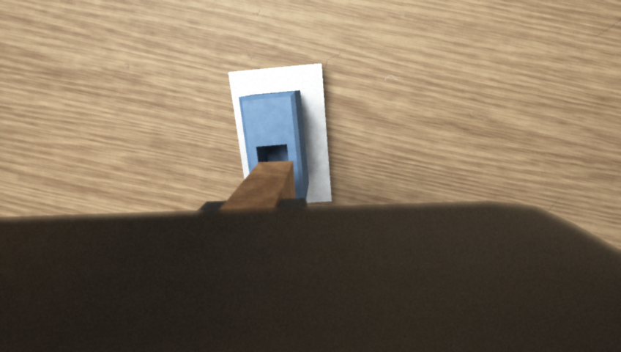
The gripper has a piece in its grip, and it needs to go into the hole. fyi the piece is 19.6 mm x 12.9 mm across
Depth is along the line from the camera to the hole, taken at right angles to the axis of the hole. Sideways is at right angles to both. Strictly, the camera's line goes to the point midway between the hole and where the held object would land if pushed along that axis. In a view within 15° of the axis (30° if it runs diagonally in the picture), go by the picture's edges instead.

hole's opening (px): (274, 168)
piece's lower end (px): (277, 186)
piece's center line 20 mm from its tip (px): (269, 205)
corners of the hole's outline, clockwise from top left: (255, 146), (286, 144), (291, 188), (261, 191)
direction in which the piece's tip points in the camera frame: [0.04, -0.27, 0.96]
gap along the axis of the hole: 20.6 mm
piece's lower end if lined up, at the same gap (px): (266, 181)
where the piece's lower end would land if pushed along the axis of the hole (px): (284, 172)

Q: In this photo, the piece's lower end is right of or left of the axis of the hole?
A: right

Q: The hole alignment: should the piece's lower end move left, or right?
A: left

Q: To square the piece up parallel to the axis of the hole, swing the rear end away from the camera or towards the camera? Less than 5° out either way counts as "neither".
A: neither

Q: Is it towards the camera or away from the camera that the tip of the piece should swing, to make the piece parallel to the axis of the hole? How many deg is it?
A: 0°

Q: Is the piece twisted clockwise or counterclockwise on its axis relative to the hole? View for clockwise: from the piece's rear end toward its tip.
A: clockwise

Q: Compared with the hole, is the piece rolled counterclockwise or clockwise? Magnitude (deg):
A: clockwise, 2°
